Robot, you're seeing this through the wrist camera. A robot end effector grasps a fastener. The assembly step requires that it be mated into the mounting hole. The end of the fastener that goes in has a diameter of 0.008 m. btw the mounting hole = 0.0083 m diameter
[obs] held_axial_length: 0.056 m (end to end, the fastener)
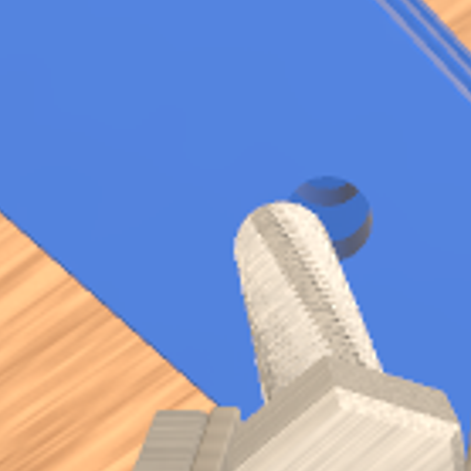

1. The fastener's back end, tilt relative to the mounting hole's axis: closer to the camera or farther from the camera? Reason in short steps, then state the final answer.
If it were straight, the fastener would be seen about 17° from end-on
It's seen about 15° from end-on
Its back end leans 17 - 15 = 2° closer to the camera, so its tip points farther from the camera
Answer: closer
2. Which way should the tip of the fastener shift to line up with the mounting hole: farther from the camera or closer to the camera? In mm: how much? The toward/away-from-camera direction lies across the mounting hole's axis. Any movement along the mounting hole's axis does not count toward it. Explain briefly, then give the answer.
Tip at (282, 247), mounting hole at (328, 219)
Gap along the axis ≈ 21.3 mm
Pushed straight in, it lands at (285, 178)
Its miss has a component of 39.5 px closer to the camera
Scale that way ≈ 10.43 px/mm
Offset = 39.5 / 10.43 = 3.8 mm
Answer: farther, 3.8 mm
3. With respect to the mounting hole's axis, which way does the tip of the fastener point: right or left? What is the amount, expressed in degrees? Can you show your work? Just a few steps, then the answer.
Tip at (282, 247)
30 mm back along its center line: (316, 361)
If it were straight, that would be at (275, 380)
The difference has a component of 40.6 px right
At about 14.96 px/mm, that's 40.6 / 14.96 = 2.7 mm
Its back end leans asin(2.7 / 30) = 5° that way, so its tip points left
Answer: left, 5°
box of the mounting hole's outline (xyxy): [284, 176, 371, 261]
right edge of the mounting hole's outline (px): (372, 221)
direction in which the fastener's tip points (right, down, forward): [-0.22, -0.42, 0.88]
